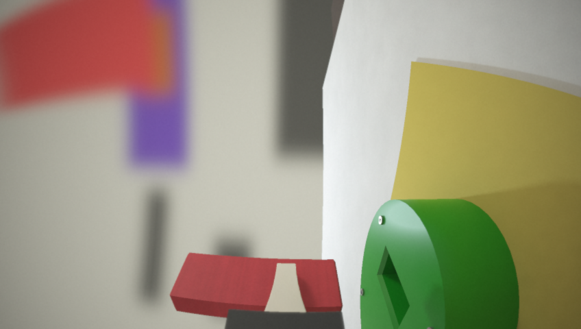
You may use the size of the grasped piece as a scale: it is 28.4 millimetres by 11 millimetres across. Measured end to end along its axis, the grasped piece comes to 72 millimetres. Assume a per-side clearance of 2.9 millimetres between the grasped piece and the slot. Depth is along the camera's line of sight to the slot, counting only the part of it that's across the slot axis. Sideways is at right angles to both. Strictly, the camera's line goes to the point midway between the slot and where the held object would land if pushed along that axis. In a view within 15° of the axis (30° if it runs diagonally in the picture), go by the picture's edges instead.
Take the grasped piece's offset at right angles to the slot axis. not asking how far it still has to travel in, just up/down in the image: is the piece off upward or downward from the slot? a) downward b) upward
b
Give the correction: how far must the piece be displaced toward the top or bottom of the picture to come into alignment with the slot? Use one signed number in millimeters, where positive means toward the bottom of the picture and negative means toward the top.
+1.0 mm
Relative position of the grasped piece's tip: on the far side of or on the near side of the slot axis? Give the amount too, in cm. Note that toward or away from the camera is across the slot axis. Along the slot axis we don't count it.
far side, 0.10 cm
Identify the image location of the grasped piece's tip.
[337, 289]
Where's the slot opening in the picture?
[390, 288]
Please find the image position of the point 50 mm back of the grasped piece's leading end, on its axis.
[225, 285]
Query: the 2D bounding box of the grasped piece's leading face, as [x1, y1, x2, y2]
[333, 261, 342, 318]
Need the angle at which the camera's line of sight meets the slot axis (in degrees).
69°
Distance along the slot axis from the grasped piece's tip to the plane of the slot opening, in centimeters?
2.50 cm
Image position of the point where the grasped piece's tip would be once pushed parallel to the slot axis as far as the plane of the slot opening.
[390, 286]
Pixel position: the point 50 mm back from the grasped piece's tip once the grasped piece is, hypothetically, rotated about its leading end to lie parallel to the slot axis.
[225, 285]
